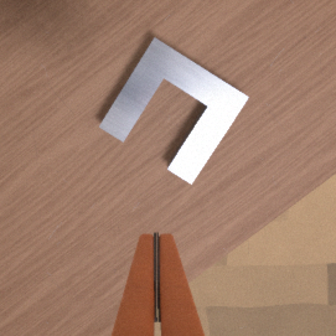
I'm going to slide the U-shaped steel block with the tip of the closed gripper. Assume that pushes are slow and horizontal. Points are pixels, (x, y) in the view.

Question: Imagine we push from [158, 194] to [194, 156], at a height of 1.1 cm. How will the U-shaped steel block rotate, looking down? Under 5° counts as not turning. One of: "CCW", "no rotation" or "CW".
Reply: CCW
